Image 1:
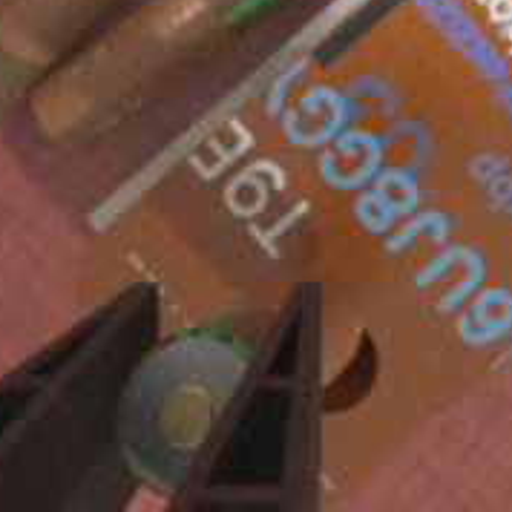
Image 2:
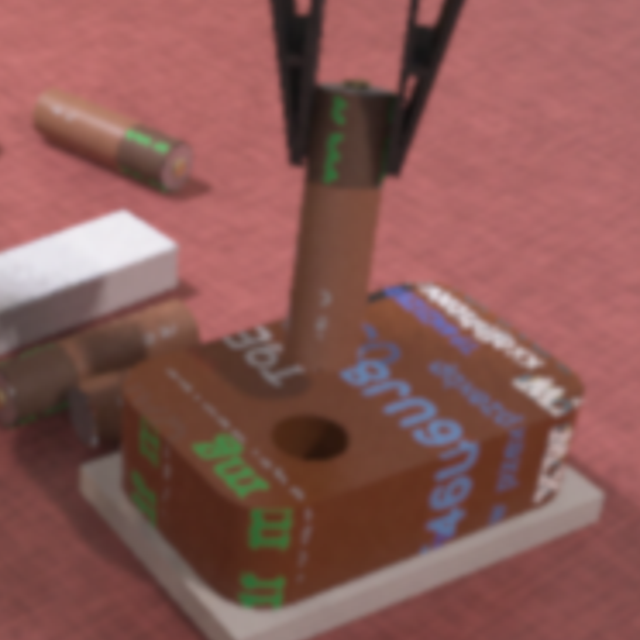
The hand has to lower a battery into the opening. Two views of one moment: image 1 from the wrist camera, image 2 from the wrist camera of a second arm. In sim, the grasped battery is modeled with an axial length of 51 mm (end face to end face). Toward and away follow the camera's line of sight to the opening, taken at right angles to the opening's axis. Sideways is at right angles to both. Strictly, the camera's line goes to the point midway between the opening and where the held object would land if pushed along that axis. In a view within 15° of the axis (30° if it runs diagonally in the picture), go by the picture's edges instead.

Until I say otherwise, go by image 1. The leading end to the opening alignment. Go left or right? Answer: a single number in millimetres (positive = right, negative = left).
4.7
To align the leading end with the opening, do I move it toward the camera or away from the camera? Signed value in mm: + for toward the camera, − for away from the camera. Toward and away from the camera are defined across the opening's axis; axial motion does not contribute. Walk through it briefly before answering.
Image 1: leading end at (311, 324), opening at (329, 363)
Image 2: leading end at (319, 361), opening at (310, 437)
Let g be the gap along the axis, d the offset away from image 1's camera, and s the offset to the right in image 1
s ≈ -4.7 mm
In image 1 it looks -3.6 mm out along the axis: 0.49 g + 0.87 d + 0.02 s = -3.6
In image 2 it looks 14.3 mm out along the axis: 0.81 g - 0.53 d - 0.26 s = 14.3
Solving: g = 9.9 mm, d = -9.6 mm
Answer: -9.6
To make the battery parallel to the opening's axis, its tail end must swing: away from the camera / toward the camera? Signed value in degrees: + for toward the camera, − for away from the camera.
-16
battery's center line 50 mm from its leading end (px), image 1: (191, 414)
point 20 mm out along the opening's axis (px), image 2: (321, 347)
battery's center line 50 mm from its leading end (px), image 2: (355, 87)
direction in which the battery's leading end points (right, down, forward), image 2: [-0.08, 0.92, 0.38]
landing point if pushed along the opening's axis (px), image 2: (314, 405)
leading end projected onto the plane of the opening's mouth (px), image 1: (327, 291)
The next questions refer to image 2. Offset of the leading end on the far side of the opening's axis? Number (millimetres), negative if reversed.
10.6
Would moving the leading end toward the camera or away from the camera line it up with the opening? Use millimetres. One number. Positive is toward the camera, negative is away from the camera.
10.6
